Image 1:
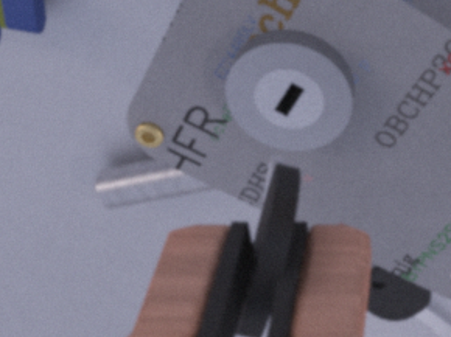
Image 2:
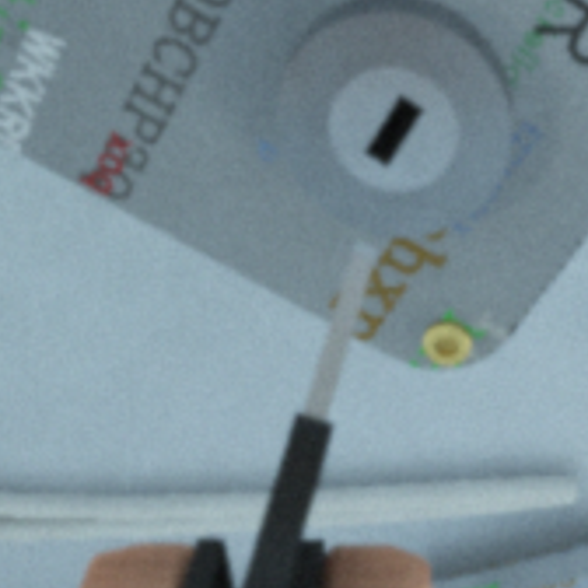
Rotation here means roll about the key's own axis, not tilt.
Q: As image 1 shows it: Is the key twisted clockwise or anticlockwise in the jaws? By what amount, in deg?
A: clockwise, 19 degrees
